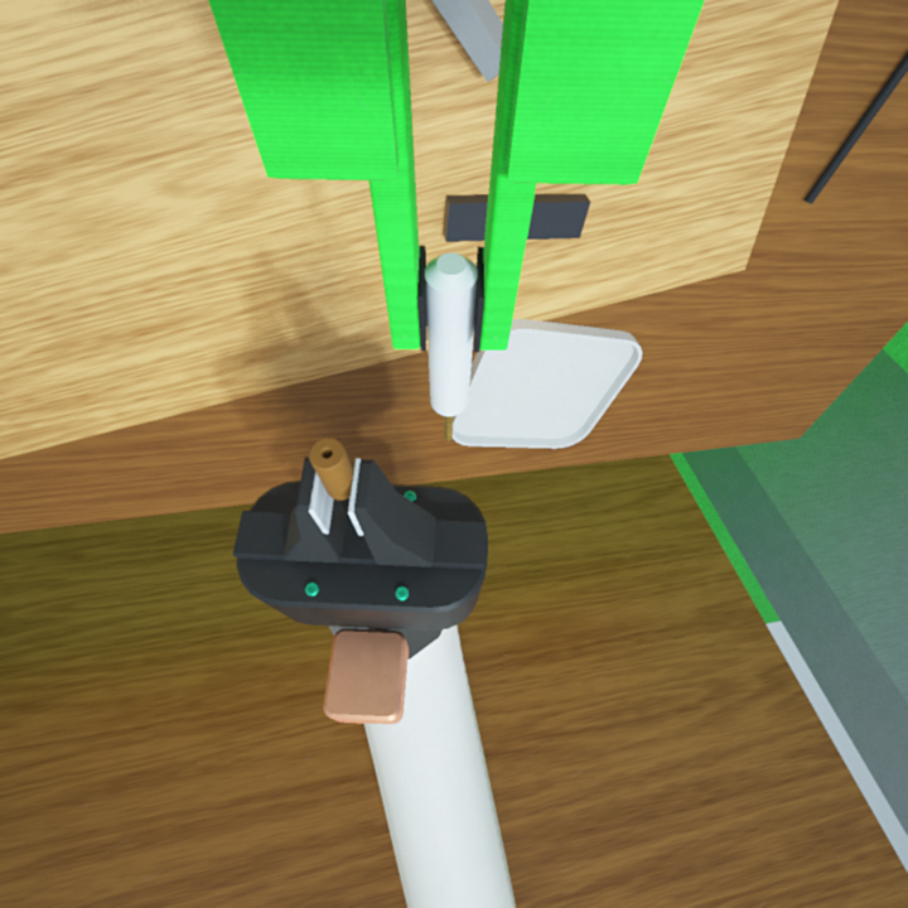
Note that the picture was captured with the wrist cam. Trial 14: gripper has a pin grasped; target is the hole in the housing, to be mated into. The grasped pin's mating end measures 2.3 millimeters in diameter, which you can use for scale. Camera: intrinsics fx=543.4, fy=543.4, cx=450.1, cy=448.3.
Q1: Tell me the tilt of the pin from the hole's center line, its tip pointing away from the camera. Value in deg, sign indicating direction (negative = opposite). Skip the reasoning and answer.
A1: 0
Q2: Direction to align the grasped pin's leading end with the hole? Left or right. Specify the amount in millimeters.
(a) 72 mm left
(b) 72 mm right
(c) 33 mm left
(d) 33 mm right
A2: c
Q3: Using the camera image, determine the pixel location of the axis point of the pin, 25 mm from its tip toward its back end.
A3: [449, 392]
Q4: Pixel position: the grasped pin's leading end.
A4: [448, 441]
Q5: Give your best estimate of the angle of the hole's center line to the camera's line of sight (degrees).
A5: 28
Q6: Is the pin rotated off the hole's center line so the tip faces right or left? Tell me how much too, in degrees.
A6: 0°
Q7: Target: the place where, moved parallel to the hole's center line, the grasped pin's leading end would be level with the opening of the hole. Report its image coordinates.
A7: [448, 444]
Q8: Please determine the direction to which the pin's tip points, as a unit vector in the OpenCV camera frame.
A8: [-0.01, 0.43, 0.90]
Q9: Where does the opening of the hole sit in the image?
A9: [326, 453]
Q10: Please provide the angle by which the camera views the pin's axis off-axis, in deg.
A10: 26
